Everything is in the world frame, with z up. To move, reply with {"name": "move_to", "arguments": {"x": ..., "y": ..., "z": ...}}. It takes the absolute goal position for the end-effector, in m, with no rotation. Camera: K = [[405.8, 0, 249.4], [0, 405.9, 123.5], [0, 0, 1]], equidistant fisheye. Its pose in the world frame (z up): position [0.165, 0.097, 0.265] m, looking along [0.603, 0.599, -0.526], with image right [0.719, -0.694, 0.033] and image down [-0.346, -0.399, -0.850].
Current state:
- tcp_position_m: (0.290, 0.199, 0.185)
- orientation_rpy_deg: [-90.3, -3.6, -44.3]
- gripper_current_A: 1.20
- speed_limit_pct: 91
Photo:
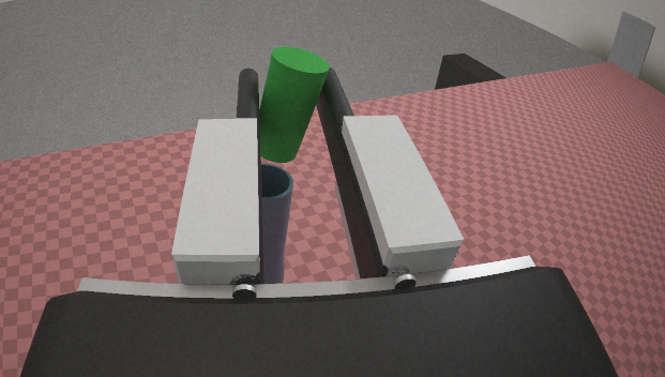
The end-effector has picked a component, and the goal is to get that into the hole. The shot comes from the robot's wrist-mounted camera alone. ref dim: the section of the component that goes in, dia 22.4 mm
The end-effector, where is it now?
(0.290, 0.199, 0.185)
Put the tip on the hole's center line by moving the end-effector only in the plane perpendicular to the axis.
{"name": "move_to", "arguments": {"x": 0.281, "y": 0.196, "z": 0.185}}
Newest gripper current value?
1.20 A
